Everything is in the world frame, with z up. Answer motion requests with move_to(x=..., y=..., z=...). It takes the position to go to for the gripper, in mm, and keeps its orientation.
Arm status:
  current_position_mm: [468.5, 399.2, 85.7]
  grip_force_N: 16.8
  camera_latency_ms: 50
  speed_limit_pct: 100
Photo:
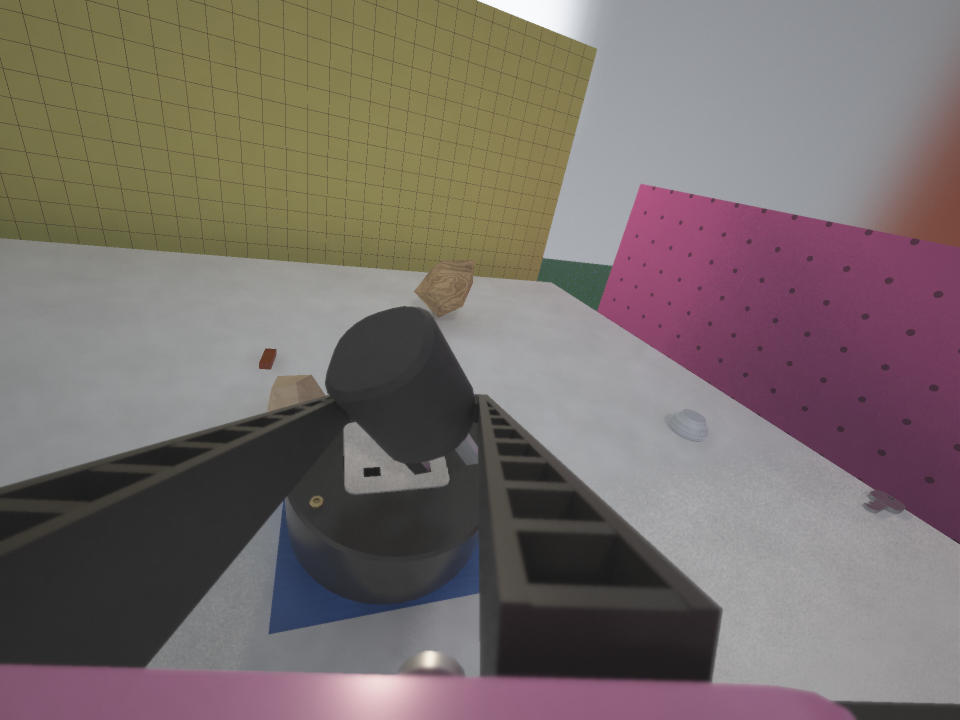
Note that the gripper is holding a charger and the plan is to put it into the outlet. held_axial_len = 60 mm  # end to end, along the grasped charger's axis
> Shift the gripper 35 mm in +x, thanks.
move_to(x=503.5, y=399.2, z=85.7)
